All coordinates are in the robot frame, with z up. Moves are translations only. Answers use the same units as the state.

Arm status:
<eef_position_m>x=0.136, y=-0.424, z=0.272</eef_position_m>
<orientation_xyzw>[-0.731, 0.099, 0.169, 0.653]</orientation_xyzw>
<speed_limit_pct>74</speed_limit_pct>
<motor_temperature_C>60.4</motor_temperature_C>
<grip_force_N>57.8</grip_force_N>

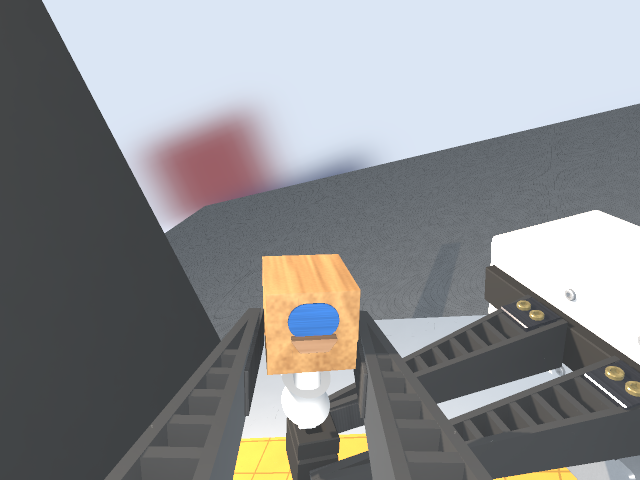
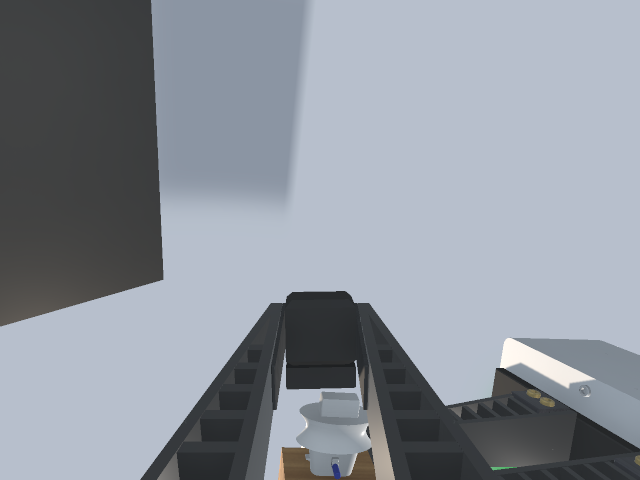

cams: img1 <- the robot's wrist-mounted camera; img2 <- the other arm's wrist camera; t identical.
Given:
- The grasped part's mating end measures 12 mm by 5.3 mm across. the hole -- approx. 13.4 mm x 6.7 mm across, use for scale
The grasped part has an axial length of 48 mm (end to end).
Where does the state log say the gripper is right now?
x=0.136, y=-0.424, z=0.272
